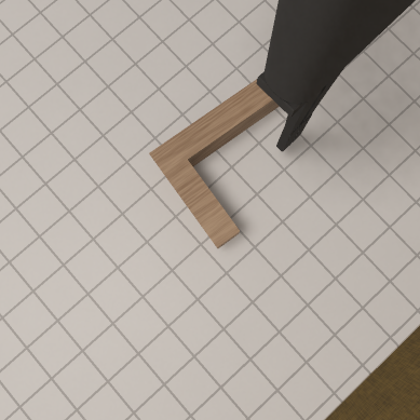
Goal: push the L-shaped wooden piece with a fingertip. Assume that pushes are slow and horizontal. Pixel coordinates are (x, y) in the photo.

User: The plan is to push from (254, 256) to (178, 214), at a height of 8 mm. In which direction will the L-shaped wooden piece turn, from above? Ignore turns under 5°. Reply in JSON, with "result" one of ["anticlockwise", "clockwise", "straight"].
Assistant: {"result": "clockwise"}

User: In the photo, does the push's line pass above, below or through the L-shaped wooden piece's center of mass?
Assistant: Below it

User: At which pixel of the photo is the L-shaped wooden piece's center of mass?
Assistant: (214, 154)

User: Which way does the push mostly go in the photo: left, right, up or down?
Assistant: left
